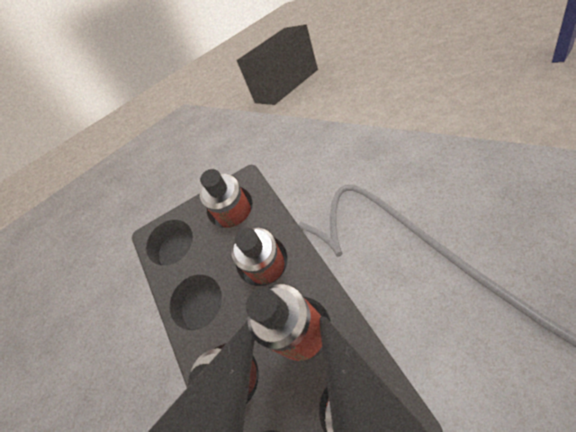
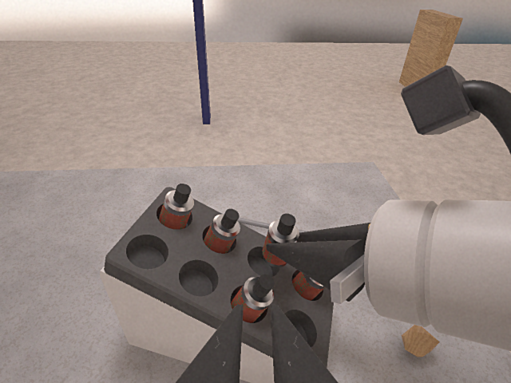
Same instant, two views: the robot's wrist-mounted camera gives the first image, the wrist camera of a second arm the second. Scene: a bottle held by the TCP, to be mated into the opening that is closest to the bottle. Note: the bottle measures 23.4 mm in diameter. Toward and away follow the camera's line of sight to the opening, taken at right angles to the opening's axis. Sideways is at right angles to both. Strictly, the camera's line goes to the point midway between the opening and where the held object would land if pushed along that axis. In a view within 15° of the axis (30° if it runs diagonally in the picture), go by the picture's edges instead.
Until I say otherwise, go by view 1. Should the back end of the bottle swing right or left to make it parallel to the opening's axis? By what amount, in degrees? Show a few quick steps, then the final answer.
Leading end at [303, 334]
30 mm back along its center line: [280, 317]
If it were straight, that would be at [295, 328]
The difference has a component of 15.6 px left
At about 2.61 px/mm, that's 15.6 / 2.61 = 6.0 mm
Its back end leans asin(6.0 / 30) = 12° that way, so its leading end points right
Answer: Right, 12°

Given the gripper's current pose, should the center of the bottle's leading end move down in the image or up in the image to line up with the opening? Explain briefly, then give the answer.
Leading end at [303, 334], opening at [301, 326]
Gap along the axis ≈ 13.0 mm
Pushed straight in, it lands at [305, 336]
Its miss has a component of 9.7 px down in the image
Scale that way ≈ 2.11 px/mm
Offset = 9.7 / 2.11 = 4.6 mm
Answer: Up

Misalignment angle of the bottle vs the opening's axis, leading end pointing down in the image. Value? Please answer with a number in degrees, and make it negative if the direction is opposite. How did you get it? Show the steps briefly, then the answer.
Leading end at [303, 334]
30 mm back along its center line: [280, 317]
If it were straight, that would be at [295, 328]
The difference has a component of 10.8 px up in the image
At about 2.78 px/mm, that's 10.8 / 2.78 = 3.9 mm
Its back end leans asin(3.9 / 30) = 7° that way, so its leading end points down in the image
Answer: +7

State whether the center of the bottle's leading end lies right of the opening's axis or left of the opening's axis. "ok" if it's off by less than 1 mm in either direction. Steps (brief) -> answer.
Leading end at [303, 334], opening at [301, 326]
Gap along the axis ≈ 13.0 mm
Pushed straight in, it lands at [305, 336]
Its miss has a component of 4.1 px right
Scale that way ≈ 1.97 px/mm
Offset = 4.1 / 1.97 = 2.1 mm
Answer: Right
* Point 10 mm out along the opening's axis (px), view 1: [299, 324]
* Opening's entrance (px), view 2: [263, 261]
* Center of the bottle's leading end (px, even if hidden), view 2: [275, 256]
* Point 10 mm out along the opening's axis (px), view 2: [268, 255]
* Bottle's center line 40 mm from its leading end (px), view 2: [285, 226]
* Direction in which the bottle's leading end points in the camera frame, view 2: [-0.15, 0.69, 0.71]
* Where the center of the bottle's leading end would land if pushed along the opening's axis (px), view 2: [268, 264]
